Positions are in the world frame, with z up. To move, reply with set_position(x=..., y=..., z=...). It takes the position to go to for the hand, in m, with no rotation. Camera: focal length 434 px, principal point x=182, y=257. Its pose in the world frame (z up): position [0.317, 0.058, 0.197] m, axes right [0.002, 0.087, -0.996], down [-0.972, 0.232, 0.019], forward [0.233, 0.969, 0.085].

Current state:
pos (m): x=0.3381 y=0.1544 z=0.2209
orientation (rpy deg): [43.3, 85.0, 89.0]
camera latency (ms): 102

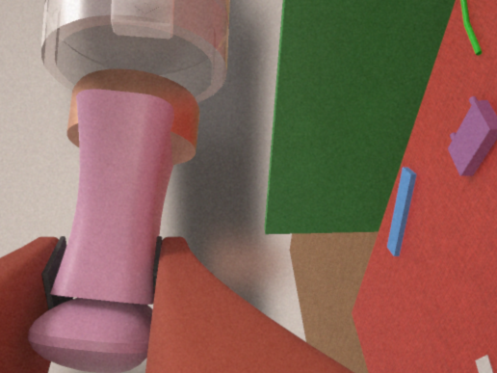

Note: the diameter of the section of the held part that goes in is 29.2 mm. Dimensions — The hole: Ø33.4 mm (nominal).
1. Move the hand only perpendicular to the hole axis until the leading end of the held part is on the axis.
set_position(x=0.3368, y=0.1465, z=0.2199)

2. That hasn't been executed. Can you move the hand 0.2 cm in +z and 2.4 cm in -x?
set_position(x=0.3141, y=0.1544, z=0.2229)
